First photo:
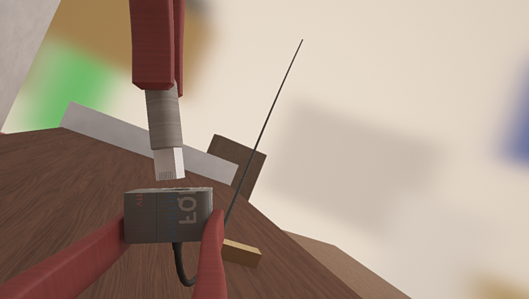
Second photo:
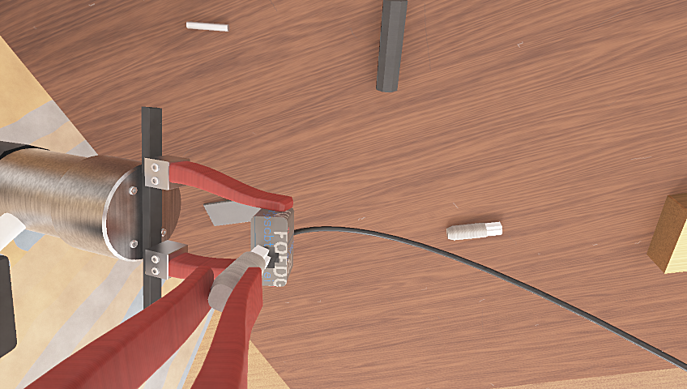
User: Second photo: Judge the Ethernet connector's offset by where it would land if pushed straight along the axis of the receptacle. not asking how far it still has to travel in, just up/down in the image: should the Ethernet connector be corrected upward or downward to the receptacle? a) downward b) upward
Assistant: a

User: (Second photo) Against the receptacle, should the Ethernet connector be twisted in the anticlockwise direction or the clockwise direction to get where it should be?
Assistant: anticlockwise

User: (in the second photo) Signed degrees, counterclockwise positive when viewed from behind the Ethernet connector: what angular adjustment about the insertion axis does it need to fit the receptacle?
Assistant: +21

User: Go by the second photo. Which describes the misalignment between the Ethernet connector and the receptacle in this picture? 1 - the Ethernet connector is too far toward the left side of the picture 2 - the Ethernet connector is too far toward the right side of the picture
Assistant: 1

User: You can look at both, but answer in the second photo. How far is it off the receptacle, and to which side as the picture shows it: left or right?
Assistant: 3 mm to the left

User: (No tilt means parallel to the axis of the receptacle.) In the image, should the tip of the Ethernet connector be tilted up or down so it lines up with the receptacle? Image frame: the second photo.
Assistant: up

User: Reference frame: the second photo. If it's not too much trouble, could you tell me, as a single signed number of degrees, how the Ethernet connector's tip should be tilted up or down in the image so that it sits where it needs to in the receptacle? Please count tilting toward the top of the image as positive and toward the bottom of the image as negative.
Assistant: +6°

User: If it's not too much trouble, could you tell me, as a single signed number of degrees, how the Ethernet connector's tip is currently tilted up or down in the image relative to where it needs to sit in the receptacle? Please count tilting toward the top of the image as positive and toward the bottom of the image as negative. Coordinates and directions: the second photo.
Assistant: -6°
